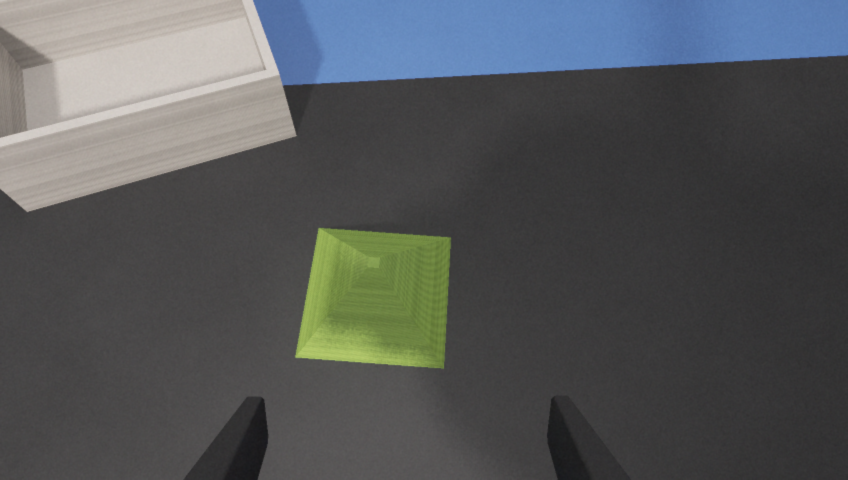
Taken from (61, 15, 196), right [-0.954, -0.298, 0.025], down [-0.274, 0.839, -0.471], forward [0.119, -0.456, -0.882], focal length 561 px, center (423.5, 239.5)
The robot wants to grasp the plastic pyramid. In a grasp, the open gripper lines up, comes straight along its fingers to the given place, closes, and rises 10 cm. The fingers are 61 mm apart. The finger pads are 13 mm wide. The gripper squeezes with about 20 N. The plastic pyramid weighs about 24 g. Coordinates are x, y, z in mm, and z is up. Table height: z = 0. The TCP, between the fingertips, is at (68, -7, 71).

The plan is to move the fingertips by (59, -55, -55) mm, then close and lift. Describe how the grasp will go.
A finger hits the plastic pyramid on the way in.
